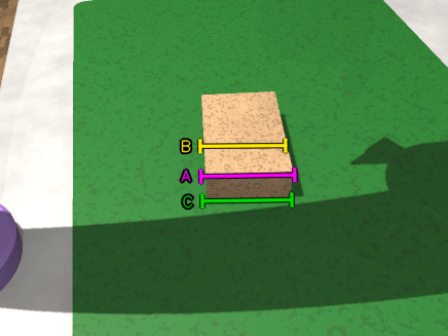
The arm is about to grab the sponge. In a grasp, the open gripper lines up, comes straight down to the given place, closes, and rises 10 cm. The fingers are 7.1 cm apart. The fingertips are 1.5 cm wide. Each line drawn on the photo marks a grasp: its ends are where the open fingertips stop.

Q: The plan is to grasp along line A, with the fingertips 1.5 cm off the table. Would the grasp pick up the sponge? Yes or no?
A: Yes
